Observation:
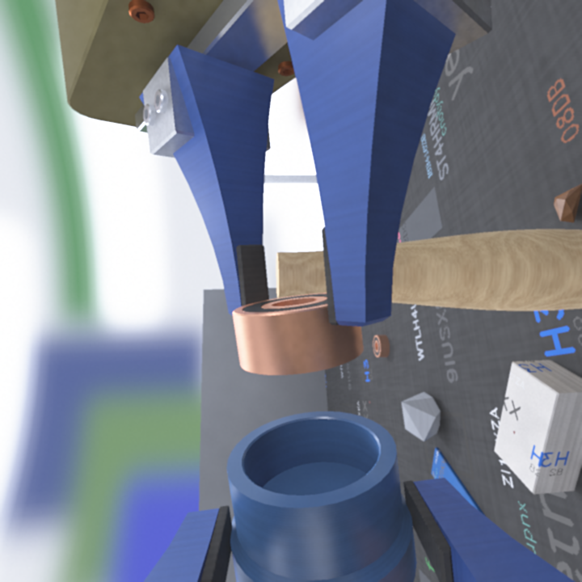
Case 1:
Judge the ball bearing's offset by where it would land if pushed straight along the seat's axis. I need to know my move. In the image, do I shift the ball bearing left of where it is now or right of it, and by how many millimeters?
Left of it, 0.8 mm
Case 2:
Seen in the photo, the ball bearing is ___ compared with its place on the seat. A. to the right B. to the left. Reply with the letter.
A
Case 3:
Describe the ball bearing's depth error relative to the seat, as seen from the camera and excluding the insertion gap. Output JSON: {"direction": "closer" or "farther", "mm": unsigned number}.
{"direction": "farther", "mm": 6.7}
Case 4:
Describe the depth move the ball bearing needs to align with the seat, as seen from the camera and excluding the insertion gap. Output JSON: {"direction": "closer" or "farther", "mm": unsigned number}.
{"direction": "closer", "mm": 6.7}
